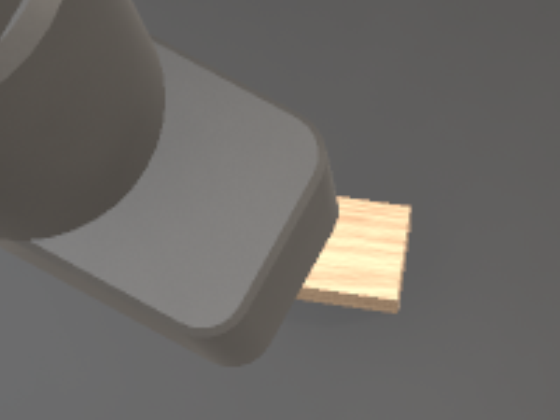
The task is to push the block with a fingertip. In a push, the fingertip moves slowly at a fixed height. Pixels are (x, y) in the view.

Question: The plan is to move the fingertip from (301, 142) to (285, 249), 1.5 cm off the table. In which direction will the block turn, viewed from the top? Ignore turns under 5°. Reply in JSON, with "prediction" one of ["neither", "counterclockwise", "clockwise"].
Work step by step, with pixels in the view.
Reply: In the view, it goes mostly down.
The center of mass is at (343, 252). Projected to the push's height, it's at (342, 248).
The push's line passes left of the center of mass.
Pushing down, left of the center of mass, turns it counterclockwise.
Answer: {"prediction": "counterclockwise"}
